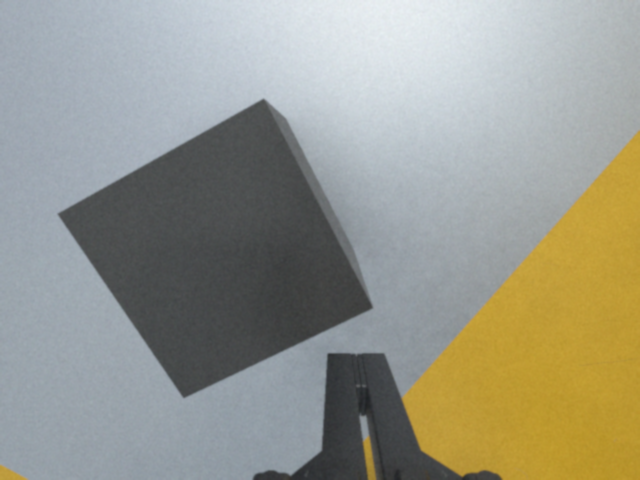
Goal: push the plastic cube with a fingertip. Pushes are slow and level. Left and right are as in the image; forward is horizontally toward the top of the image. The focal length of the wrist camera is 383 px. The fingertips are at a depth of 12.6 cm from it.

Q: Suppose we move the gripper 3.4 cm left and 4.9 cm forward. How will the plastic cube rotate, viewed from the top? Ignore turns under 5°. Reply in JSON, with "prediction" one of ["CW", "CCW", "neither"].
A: {"prediction": "CCW"}

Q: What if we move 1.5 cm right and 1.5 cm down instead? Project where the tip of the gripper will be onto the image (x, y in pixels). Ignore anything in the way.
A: (392, 344)

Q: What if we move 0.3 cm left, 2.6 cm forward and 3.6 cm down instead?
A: (340, 259)

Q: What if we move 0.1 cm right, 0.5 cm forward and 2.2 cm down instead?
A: (352, 324)

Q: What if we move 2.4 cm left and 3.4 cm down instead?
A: (290, 322)
